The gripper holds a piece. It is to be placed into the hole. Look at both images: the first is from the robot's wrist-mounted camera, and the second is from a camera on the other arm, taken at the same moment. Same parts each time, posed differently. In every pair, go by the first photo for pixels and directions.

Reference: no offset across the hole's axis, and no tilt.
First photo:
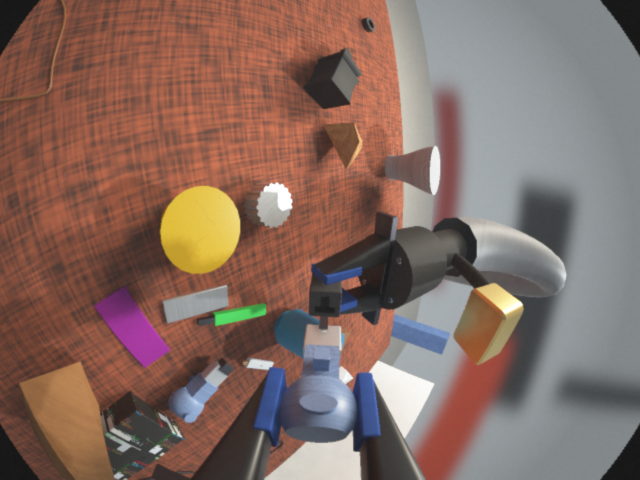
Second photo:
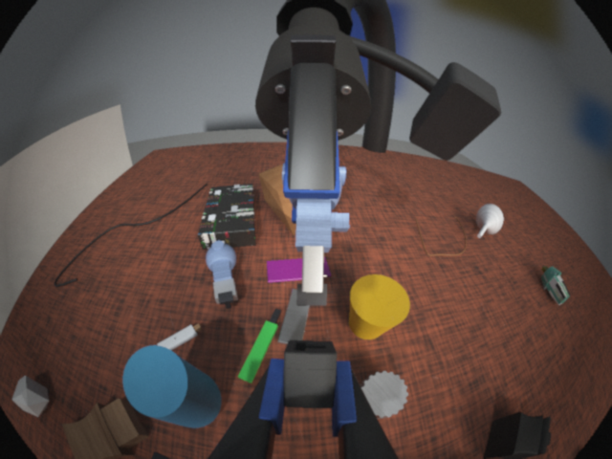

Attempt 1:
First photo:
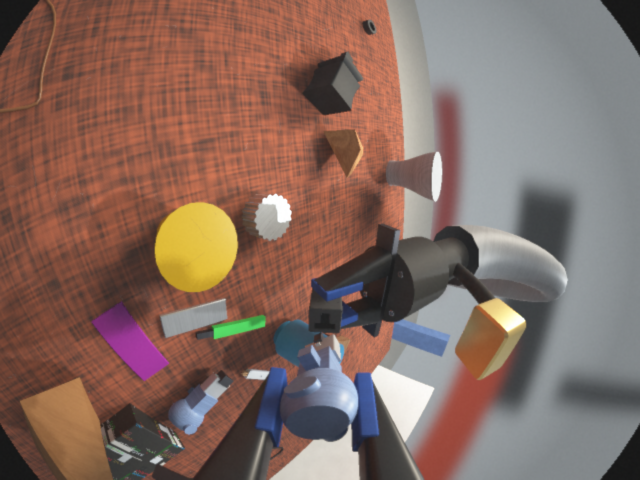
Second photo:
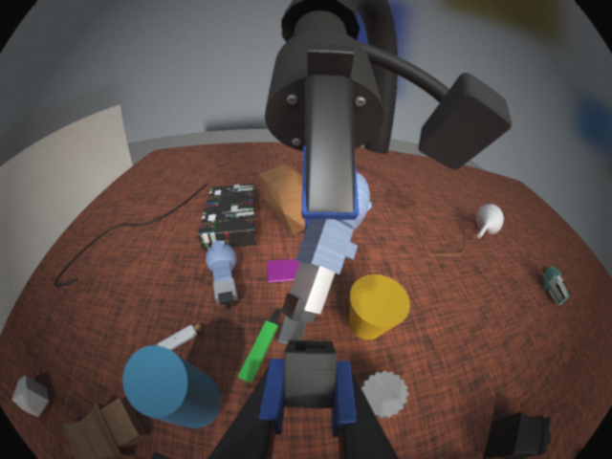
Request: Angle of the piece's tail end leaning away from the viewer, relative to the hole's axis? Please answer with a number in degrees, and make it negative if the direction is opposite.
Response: -17.8
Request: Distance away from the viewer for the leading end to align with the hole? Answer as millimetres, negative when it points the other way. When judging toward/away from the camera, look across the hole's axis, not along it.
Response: -5.3
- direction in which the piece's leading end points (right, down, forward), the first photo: [0.03, -0.04, 1.00]

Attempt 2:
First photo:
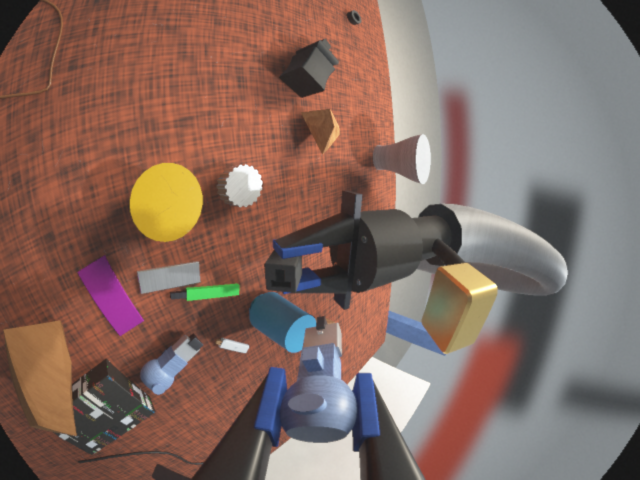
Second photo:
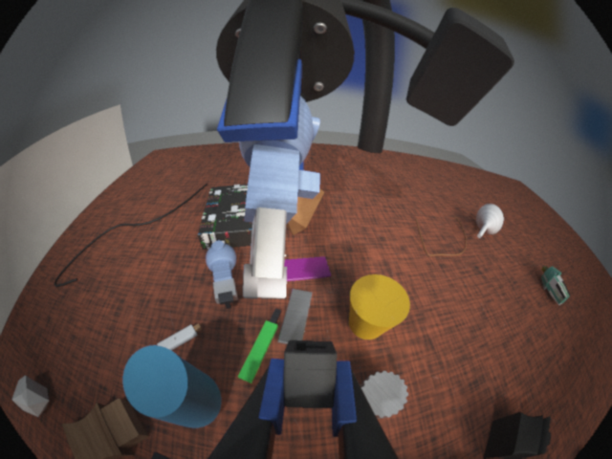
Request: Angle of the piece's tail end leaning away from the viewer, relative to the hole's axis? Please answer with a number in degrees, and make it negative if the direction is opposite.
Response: -0.6
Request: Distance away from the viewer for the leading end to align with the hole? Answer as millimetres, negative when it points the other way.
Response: -6.7
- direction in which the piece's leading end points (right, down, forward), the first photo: [0.05, -0.35, 0.93]
